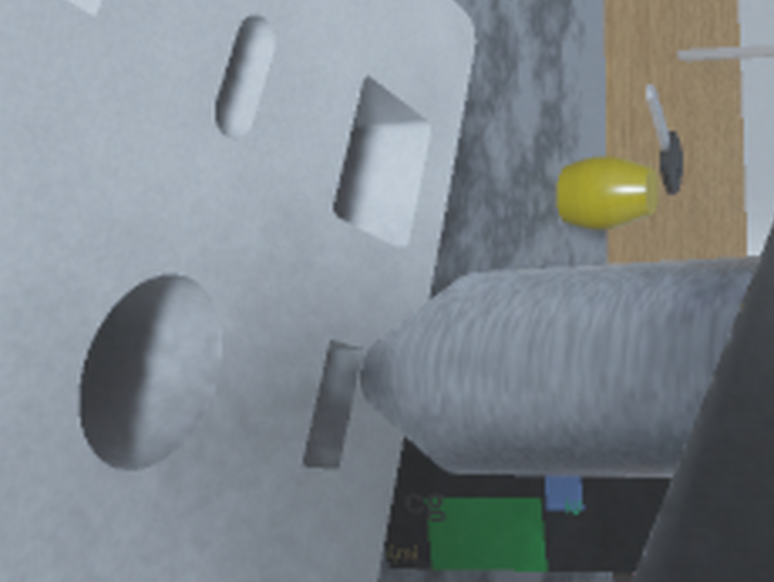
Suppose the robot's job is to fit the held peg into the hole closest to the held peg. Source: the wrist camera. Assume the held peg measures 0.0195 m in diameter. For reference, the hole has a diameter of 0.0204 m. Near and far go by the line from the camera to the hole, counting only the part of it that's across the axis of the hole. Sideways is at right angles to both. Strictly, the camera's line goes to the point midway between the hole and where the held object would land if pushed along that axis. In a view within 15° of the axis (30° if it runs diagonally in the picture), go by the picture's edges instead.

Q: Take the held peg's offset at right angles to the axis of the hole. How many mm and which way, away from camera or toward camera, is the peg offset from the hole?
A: 1 mm toward the camera.

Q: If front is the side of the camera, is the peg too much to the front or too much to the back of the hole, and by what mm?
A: Too much to the front, 1 mm.

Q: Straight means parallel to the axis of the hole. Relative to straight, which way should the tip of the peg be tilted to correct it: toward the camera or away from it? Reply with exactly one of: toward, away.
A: toward

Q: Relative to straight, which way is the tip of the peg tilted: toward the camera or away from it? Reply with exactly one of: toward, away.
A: away

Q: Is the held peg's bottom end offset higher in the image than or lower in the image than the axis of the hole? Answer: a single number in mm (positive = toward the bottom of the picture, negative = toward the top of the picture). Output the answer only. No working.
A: 1

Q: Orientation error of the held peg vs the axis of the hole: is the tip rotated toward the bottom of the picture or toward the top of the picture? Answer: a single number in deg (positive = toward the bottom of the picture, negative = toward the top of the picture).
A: 1

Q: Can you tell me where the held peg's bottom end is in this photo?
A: (384, 371)

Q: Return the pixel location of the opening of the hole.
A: (157, 369)

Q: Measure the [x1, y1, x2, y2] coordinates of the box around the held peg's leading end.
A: [360, 337, 406, 407]

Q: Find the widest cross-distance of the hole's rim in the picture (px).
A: 204

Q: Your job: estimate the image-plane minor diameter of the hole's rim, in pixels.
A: 132

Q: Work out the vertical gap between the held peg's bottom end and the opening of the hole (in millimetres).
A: 28

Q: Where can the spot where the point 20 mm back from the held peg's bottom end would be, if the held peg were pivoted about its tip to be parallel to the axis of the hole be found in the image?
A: (563, 369)

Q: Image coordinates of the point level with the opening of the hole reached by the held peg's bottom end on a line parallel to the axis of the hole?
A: (150, 374)
